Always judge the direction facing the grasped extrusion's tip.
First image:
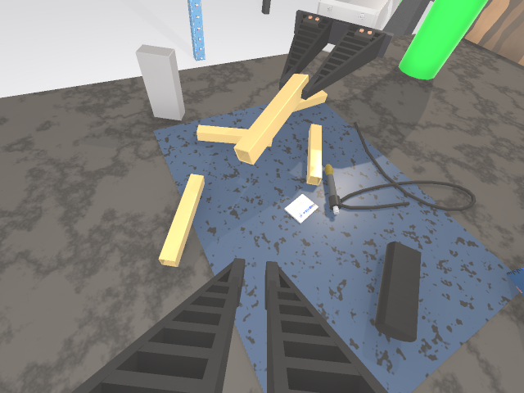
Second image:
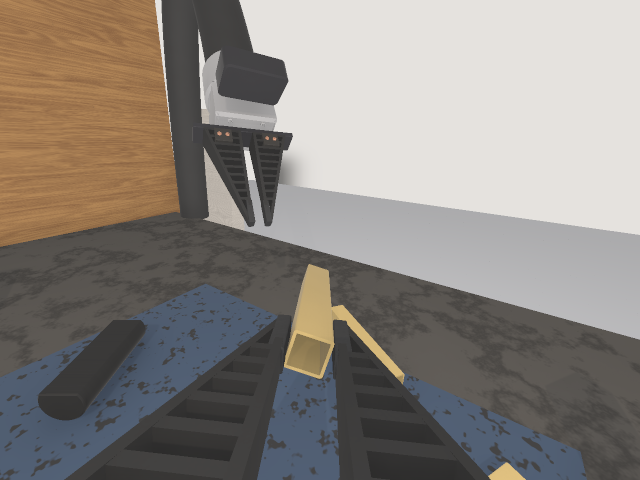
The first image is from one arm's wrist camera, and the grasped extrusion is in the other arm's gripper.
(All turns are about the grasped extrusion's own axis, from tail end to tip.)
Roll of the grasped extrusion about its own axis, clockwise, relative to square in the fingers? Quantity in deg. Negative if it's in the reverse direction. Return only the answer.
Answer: -14

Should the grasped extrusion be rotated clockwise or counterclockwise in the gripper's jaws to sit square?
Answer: Clockwise
